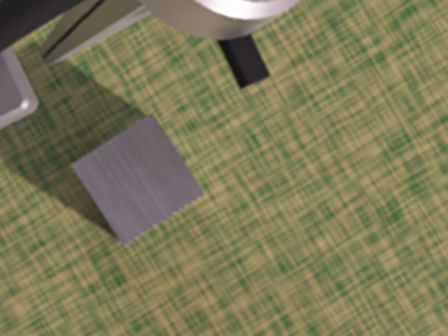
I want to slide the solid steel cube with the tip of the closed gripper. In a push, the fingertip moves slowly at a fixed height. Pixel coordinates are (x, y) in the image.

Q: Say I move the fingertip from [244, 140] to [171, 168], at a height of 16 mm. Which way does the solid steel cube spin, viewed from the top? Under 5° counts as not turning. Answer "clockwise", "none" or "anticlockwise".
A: none

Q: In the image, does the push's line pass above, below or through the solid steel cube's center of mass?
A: Through it

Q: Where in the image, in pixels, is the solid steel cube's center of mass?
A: [138, 180]

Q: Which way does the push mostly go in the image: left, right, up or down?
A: left
